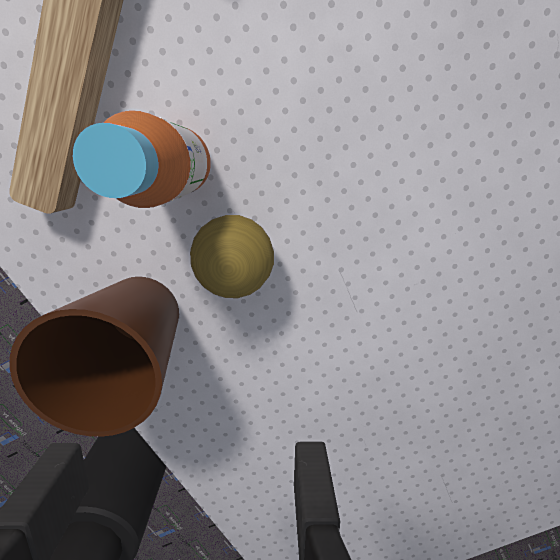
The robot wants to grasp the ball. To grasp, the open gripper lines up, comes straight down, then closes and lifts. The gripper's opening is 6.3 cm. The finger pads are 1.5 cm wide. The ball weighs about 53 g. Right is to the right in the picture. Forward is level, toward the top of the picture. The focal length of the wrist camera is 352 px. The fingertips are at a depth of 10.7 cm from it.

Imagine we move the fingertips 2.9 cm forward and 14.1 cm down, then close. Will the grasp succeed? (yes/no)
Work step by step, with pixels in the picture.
Open fingertips: [184, 254] and [280, 255]
Their height above the table: 3.1 cm
Way in: clear.
The fingers overlap it by 2.4 cm from their tips.
Width at the pads: 5.3 cm
Once gripped, the pads press on it about 10° from head-on.
Weight: about 53 g
Center of mass: [232, 256], 0.2 cm horizontally from the middle of where it's gripped
The pads can hold that.
Answer: yes

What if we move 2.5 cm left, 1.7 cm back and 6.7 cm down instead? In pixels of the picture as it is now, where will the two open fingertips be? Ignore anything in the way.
[108, 383] and [235, 383]

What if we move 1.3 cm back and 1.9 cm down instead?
[118, 449] and [290, 448]
